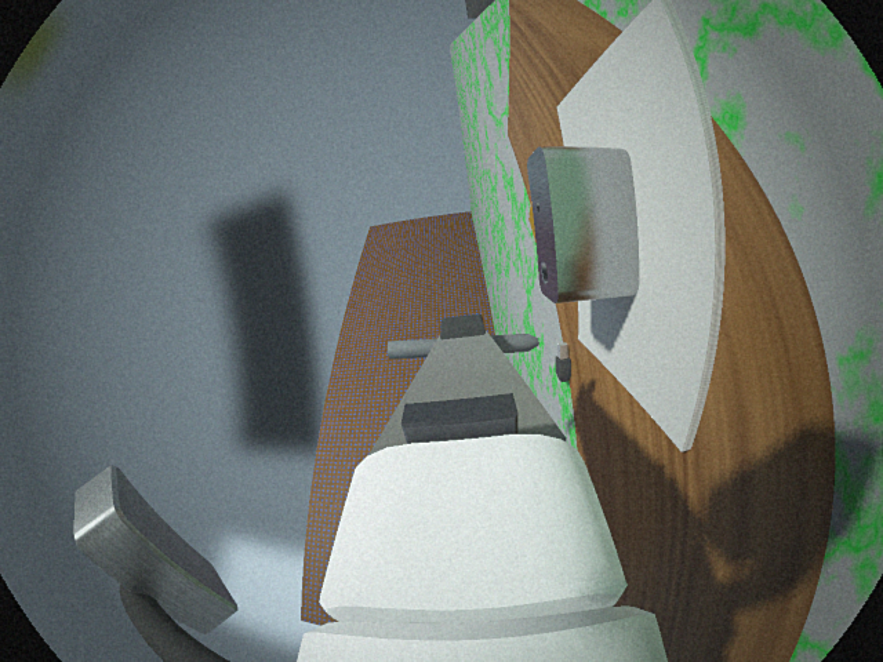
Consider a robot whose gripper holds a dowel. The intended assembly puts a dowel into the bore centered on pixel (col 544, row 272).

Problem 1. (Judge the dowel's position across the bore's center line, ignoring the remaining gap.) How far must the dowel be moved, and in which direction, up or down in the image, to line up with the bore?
33 mm up
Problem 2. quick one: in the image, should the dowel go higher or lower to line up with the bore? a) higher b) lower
a
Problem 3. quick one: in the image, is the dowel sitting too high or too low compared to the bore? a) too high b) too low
b
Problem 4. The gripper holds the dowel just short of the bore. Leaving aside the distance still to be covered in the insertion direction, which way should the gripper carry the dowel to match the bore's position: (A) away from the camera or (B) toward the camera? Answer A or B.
B
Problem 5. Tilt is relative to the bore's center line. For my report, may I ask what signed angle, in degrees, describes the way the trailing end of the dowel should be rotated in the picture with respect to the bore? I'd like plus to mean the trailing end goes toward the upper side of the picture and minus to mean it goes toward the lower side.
-3°
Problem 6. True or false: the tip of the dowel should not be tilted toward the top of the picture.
False
